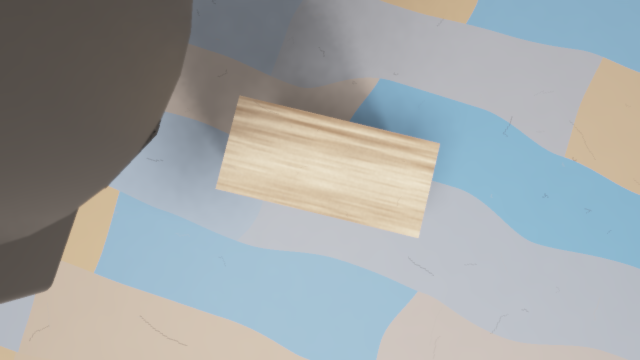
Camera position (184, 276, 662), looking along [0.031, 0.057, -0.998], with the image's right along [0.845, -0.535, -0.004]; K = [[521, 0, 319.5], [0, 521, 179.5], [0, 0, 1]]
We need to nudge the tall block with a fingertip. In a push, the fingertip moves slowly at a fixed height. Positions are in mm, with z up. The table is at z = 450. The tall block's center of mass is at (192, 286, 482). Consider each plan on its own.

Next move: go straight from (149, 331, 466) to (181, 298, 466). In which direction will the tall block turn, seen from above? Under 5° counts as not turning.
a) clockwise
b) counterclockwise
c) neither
c

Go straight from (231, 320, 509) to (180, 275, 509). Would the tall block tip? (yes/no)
yes

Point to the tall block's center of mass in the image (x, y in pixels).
(327, 174)

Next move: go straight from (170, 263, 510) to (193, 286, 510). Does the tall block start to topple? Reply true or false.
true

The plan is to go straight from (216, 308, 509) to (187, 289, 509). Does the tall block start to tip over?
Yes
